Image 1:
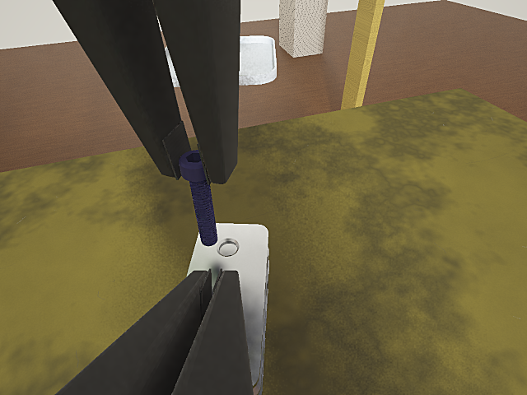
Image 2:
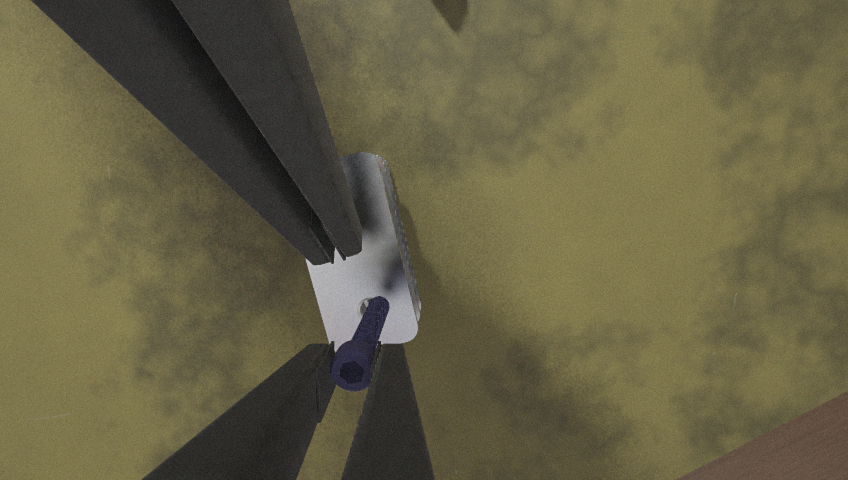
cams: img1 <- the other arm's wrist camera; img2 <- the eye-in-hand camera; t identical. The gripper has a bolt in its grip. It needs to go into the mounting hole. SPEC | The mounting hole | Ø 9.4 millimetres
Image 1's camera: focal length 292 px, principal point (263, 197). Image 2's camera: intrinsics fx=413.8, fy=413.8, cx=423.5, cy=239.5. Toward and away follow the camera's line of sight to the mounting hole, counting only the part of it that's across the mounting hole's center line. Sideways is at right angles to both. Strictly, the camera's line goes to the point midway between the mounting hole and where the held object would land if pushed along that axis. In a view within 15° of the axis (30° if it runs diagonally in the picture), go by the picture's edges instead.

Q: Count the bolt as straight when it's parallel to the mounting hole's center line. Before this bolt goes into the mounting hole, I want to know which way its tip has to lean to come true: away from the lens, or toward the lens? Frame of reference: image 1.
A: Away from the lens
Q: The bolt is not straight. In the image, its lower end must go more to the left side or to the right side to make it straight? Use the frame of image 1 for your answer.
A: right
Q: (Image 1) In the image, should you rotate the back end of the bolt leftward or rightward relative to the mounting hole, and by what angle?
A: Leftward, 3°
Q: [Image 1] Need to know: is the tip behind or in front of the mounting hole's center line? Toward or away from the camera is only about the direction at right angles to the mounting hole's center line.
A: in front
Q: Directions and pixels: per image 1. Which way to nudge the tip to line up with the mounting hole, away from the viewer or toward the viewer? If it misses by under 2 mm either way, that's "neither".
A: away
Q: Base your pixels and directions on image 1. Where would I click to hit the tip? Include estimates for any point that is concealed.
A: (209, 240)
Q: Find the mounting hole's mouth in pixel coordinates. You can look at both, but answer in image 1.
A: (227, 247)
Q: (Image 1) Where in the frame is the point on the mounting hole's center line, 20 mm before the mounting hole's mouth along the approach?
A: (222, 221)
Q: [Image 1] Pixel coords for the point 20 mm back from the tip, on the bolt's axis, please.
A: (204, 209)
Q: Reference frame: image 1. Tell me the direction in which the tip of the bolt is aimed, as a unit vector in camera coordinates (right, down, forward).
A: [-0.01, 0.76, 0.65]
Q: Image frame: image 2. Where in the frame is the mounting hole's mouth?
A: (371, 311)
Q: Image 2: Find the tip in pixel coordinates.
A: (379, 305)
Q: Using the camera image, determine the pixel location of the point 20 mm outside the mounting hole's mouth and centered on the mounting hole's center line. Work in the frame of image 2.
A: (361, 329)
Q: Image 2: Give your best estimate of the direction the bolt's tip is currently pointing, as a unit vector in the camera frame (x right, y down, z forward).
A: [0.06, -0.23, 0.97]
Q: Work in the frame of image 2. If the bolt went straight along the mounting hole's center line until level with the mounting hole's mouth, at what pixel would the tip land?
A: (383, 296)
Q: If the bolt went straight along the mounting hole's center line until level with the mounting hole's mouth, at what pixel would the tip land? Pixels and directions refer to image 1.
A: (213, 254)
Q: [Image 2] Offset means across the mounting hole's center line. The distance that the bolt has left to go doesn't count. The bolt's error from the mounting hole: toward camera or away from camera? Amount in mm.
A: Toward camera, 8 mm.
